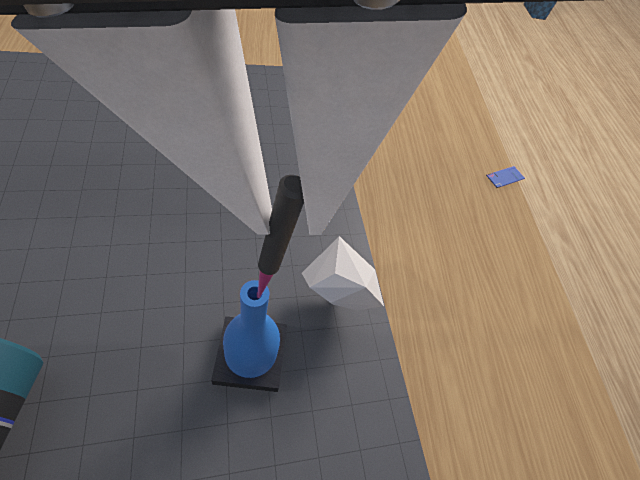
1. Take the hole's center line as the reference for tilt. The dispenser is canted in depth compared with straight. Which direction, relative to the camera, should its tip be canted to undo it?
Toward the camera
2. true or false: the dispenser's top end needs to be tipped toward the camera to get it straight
false
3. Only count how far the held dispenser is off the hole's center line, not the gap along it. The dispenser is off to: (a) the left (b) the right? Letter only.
b
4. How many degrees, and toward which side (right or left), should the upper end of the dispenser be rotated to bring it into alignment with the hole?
5° to the left
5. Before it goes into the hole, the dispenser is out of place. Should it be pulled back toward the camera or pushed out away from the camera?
Pushed out
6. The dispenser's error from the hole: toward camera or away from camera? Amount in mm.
Toward camera, 3 mm.
